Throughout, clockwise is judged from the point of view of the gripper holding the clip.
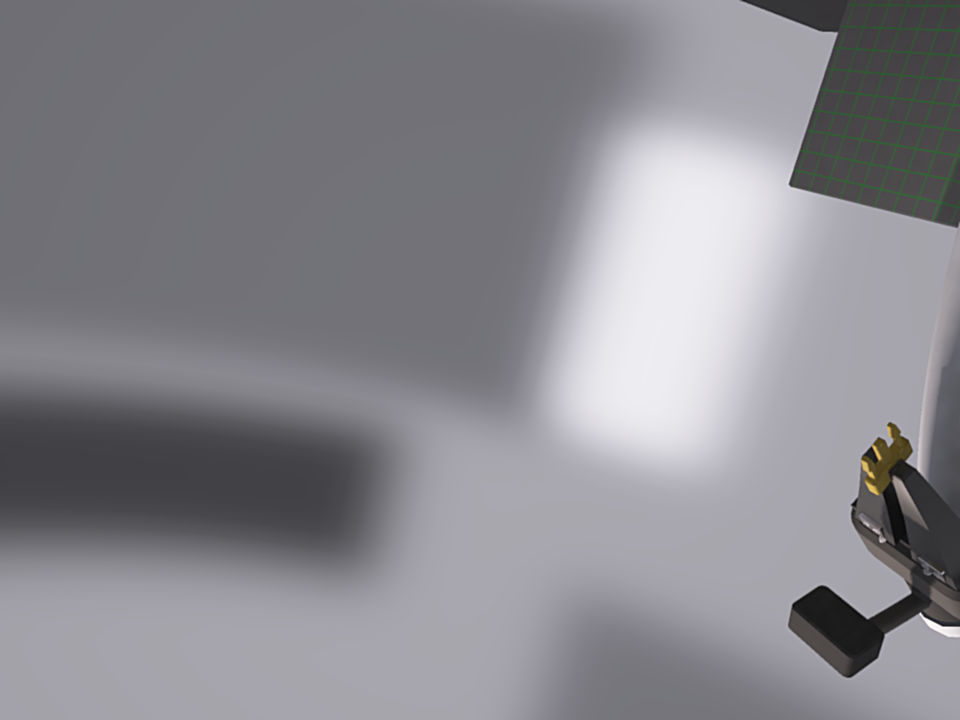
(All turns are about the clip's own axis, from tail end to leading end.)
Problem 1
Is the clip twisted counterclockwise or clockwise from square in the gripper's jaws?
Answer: clockwise
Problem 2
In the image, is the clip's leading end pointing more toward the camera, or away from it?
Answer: toward
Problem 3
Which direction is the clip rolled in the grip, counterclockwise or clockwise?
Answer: clockwise
